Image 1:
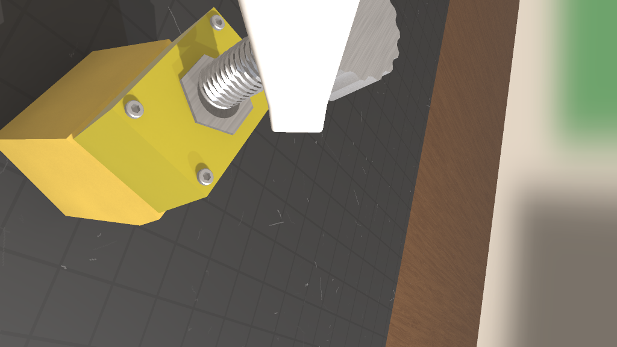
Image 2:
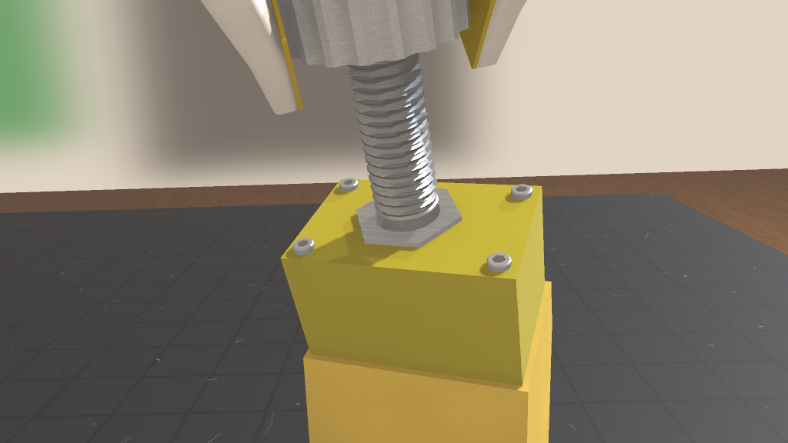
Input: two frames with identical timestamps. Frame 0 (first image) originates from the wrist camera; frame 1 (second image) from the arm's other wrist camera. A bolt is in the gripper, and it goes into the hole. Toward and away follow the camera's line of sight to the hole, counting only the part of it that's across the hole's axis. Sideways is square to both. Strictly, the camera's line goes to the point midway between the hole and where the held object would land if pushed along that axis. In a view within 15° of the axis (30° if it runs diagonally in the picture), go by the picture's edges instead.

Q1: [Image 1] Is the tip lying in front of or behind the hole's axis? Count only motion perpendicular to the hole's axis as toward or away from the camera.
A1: In front
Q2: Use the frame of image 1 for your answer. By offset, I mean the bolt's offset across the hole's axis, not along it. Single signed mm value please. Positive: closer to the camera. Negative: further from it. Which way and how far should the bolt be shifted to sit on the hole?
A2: -2.7
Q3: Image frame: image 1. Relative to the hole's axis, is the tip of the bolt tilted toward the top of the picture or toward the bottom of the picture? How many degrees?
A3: 0.0 degrees
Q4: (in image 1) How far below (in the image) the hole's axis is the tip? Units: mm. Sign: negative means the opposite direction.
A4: -2.7
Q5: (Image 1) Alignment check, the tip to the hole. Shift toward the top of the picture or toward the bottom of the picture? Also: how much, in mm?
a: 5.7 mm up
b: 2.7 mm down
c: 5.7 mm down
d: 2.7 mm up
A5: b
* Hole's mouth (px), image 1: (219, 94)
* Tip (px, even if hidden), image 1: (218, 86)
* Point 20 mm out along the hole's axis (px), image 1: (247, 77)
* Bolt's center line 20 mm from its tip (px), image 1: (247, 68)
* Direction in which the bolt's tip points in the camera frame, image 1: [-0.67, 0.21, 0.71]
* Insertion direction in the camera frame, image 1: [-0.67, 0.21, 0.71]
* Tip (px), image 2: (407, 204)
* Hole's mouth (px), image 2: (407, 212)
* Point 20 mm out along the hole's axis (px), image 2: (397, 156)
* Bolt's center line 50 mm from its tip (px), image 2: (379, 43)
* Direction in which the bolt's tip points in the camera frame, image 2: [0.15, 0.83, 0.54]
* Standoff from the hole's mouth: 5.3 mm
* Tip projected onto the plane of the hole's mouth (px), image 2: (409, 219)
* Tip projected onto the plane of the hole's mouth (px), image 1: (211, 91)
